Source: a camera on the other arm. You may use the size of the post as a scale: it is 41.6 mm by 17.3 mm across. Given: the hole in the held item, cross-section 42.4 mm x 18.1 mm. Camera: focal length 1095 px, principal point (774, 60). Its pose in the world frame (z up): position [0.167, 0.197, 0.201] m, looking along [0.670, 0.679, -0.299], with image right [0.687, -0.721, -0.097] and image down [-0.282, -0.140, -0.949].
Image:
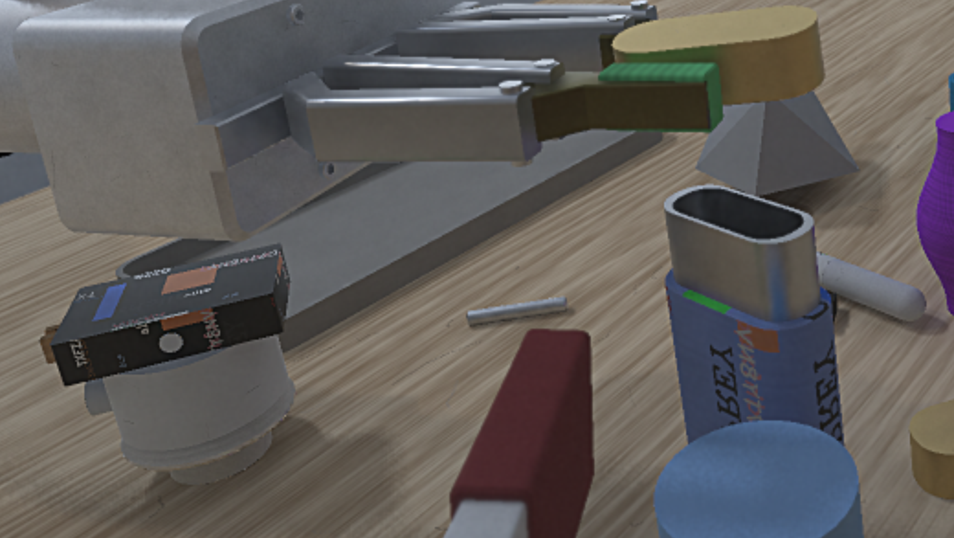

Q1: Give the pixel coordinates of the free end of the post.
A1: (736, 212)
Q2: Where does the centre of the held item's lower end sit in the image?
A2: (724, 87)
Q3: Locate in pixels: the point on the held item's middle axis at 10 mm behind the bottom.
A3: (717, 46)
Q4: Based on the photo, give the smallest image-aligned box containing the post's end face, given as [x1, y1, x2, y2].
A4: [663, 185, 813, 243]
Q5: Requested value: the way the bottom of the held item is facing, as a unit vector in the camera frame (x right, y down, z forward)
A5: [0.14, 0.93, 0.35]
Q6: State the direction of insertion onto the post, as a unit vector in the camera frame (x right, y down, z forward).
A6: [0.10, 0.95, 0.30]
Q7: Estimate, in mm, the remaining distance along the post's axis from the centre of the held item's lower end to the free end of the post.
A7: 29.7 mm
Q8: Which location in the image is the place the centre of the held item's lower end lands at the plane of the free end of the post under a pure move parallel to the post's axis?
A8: (738, 207)
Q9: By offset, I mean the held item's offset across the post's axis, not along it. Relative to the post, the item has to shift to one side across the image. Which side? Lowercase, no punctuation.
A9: left
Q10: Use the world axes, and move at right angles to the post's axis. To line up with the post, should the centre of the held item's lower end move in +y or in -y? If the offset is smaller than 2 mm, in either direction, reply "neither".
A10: neither
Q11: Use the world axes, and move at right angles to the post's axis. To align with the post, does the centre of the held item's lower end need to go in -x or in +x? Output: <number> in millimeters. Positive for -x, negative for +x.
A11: 2.3
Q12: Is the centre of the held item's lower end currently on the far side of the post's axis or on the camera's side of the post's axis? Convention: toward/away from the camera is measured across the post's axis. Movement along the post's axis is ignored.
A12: far side
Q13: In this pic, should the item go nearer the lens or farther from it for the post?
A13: Nearer
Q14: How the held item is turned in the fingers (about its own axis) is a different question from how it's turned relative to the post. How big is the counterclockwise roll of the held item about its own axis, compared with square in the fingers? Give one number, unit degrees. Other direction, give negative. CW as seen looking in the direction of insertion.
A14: 9
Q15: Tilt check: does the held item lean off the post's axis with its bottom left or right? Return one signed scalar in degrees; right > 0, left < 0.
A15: 3
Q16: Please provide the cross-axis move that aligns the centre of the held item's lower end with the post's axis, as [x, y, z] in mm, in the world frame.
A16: [-2.3, -1.6, 0.0]
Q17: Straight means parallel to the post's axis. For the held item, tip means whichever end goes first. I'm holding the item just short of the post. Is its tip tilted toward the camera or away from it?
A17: Away from the camera.
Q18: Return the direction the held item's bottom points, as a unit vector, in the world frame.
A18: [0.07, 0.00, -1.00]
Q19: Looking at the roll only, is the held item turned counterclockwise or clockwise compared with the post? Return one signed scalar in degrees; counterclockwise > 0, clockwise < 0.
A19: 38
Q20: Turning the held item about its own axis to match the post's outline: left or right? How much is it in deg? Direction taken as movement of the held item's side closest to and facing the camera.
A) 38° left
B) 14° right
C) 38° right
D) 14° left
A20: A
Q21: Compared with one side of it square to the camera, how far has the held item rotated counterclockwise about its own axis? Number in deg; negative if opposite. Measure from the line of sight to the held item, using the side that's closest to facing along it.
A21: -11
